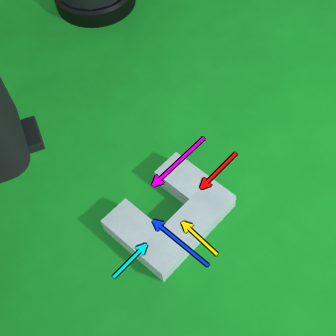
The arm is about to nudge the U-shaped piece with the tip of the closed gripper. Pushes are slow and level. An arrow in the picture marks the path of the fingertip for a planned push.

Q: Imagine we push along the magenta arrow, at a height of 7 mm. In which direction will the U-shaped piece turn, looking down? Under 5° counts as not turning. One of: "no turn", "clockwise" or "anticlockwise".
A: anticlockwise
